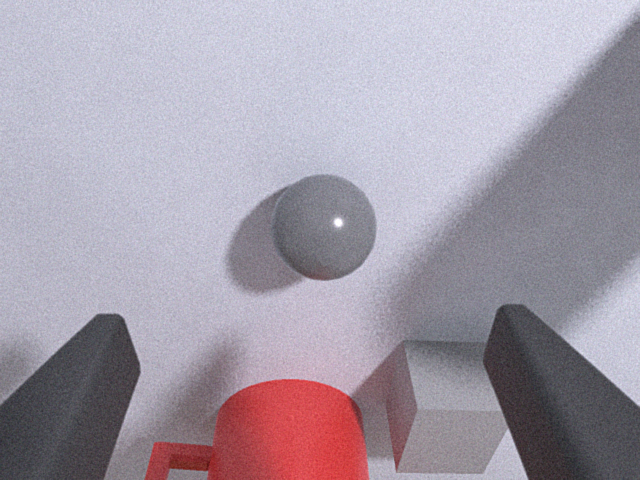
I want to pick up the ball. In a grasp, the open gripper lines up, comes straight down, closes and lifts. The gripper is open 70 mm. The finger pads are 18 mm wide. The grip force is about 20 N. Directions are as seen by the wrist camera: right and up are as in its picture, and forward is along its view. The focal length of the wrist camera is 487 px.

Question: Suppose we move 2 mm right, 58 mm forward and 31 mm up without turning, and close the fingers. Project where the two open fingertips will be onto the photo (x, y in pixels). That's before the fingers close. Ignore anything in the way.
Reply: [210, 204] and [431, 200]

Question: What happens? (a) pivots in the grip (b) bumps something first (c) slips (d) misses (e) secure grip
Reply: e

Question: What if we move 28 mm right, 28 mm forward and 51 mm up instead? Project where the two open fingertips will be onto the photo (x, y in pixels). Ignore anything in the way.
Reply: [286, 115] and [561, 111]

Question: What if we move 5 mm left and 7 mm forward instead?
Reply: [121, 334] and [455, 326]

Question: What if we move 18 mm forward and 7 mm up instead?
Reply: [162, 293] and [463, 287]

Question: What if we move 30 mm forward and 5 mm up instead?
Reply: [177, 296] and [449, 290]

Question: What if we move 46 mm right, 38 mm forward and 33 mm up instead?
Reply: [354, 190] and [609, 185]

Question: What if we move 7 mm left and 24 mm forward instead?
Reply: [140, 321] and [426, 314]

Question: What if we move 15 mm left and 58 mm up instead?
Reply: [56, 44] and [414, 39]

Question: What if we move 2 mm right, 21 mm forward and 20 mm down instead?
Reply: [174, 405] and [465, 398]
